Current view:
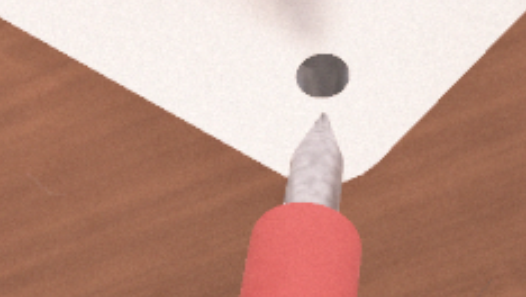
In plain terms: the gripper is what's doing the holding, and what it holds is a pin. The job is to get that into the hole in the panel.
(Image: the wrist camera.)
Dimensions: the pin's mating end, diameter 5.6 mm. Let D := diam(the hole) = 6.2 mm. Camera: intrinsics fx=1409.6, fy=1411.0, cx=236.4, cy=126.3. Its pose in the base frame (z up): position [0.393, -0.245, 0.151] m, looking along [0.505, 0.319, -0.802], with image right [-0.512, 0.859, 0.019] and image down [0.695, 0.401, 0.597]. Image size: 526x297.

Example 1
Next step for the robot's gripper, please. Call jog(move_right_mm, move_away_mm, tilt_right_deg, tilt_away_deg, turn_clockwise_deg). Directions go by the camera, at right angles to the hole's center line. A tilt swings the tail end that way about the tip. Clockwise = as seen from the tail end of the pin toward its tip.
jog(0.4, -0.4, 9, 1, 0)
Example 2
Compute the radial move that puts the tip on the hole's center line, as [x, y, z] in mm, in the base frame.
[-0.6, 0.0, 0.0]
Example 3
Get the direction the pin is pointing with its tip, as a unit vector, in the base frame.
[-0.07, 0.13, -0.99]
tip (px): (324, 116)
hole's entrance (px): (322, 76)
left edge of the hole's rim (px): (295, 79)
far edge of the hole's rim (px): (325, 98)
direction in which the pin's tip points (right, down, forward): [0.13, -0.59, 0.80]
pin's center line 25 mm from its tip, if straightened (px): (342, 271)
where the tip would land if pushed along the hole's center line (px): (319, 79)
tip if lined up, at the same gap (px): (327, 112)
